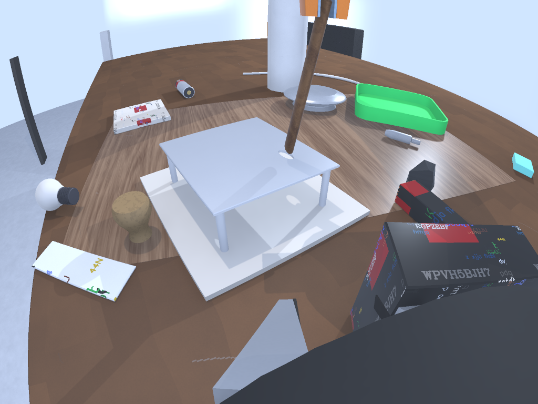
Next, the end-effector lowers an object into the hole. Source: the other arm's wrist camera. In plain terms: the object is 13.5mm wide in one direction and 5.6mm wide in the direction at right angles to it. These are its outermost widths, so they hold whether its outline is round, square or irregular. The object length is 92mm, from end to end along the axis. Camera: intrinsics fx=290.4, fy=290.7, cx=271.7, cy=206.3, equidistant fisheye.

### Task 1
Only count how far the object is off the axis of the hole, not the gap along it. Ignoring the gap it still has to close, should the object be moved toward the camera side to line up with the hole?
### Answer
No
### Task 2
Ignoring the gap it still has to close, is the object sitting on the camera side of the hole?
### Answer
Yes
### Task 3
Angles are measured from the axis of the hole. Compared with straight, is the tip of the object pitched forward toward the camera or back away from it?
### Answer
The tip is pitched back away from the camera.
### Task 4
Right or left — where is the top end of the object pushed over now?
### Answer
It is pushed over to the right.
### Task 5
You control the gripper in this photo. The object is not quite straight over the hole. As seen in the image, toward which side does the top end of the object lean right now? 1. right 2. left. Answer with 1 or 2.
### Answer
1
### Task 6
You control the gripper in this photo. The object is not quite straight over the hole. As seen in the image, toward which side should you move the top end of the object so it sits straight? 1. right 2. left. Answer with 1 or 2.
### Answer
2
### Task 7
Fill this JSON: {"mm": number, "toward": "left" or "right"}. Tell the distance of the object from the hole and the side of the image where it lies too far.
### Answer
{"mm": 2, "toward": "right"}
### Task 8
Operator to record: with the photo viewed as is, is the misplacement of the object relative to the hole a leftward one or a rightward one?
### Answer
Rightward
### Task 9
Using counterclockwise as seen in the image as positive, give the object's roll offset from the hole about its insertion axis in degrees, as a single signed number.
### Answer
-32
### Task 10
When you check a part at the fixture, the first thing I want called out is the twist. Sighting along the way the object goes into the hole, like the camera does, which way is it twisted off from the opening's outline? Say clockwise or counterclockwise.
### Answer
clockwise
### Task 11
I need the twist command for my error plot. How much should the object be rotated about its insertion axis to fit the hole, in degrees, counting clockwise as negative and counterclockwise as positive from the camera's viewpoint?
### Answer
32°
